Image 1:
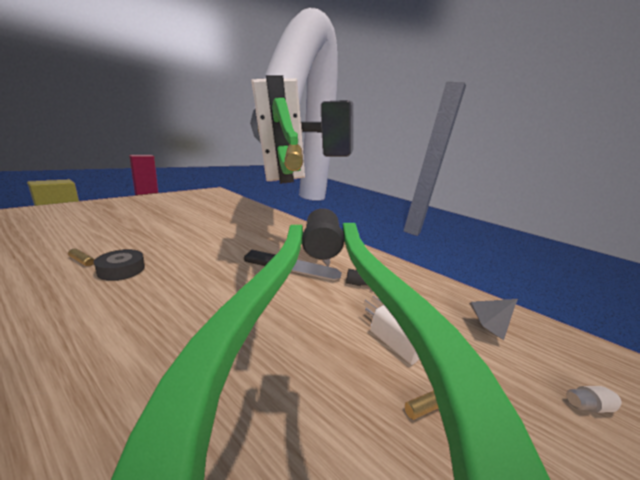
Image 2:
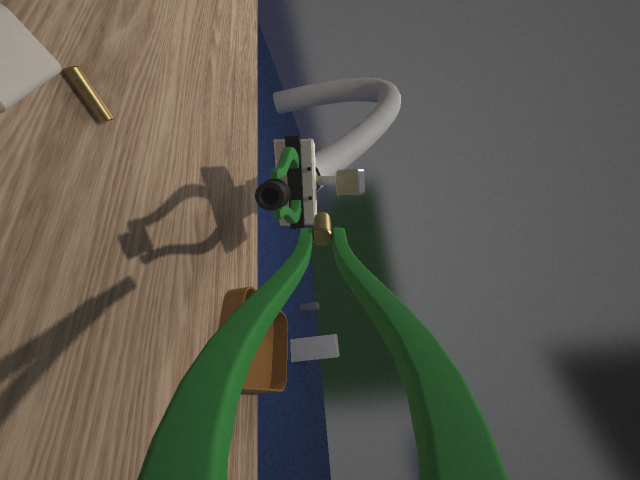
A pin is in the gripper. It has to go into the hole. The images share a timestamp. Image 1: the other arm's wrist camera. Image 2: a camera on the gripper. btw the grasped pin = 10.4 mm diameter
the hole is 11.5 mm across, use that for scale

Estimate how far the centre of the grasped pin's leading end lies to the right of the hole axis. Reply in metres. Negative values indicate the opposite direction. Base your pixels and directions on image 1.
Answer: -0.0202
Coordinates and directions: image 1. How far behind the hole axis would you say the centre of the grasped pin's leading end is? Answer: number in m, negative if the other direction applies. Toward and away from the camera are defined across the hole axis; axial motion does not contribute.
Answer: -0.0315
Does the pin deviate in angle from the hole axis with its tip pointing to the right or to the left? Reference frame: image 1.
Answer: Right
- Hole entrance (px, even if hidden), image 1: (322, 223)
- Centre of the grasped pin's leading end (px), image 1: (293, 161)
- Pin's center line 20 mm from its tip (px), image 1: (294, 155)
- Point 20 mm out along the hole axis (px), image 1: (322, 210)
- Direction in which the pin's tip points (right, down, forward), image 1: [0.10, 0.46, -0.88]
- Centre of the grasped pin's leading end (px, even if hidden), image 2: (322, 219)
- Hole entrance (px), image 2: (269, 196)
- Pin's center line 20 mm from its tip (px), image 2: (322, 228)
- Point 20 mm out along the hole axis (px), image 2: (261, 200)
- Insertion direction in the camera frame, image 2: [-0.01, -0.25, 0.97]
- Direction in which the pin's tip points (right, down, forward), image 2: [-0.02, -0.32, 0.95]
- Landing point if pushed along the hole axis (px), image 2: (322, 217)
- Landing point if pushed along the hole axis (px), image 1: (292, 164)
